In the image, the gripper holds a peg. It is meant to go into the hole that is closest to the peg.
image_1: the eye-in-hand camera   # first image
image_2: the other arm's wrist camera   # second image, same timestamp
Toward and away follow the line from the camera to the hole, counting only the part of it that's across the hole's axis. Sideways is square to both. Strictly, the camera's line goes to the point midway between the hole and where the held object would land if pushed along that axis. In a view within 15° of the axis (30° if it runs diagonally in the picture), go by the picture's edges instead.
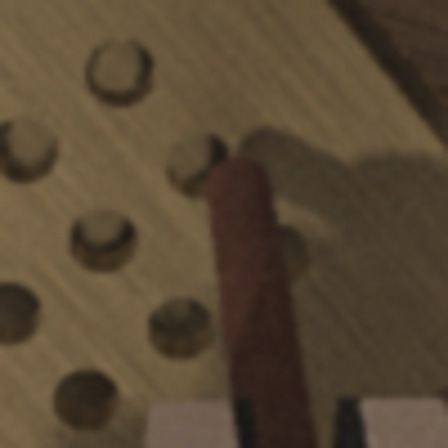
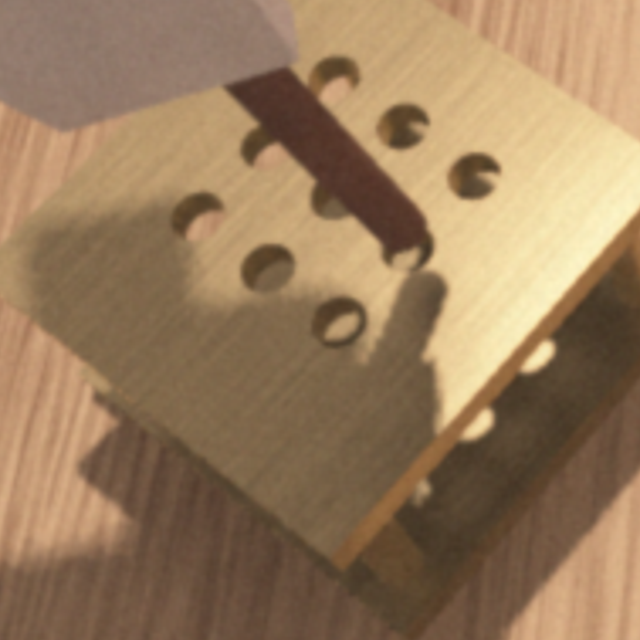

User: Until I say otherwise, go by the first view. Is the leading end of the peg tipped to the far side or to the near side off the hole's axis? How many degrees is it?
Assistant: near side, 7.9 degrees

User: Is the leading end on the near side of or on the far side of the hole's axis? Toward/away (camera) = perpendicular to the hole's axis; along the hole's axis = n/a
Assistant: near side

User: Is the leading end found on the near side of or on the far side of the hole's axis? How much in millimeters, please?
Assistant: near side, 0.9 mm

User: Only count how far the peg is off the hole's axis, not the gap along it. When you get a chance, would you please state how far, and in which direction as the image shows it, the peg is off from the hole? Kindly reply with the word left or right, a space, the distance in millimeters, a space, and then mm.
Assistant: right 2.7 mm

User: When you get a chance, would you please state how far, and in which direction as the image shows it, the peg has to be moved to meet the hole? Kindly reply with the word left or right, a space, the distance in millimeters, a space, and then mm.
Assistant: left 2.7 mm
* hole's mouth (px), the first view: (200, 166)
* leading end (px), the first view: (238, 185)
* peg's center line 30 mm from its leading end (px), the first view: (270, 393)
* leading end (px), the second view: (402, 229)
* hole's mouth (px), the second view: (407, 247)
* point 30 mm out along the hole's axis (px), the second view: (322, 98)
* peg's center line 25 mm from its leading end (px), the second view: (291, 113)
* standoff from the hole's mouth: 8.5 mm
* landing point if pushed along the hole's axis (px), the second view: (424, 266)
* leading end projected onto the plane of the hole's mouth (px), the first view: (232, 150)

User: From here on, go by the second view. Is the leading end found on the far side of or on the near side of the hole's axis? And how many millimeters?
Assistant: near side, 2.8 mm

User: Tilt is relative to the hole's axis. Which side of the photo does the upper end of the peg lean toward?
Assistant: The left.

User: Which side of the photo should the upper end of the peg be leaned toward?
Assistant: The right.
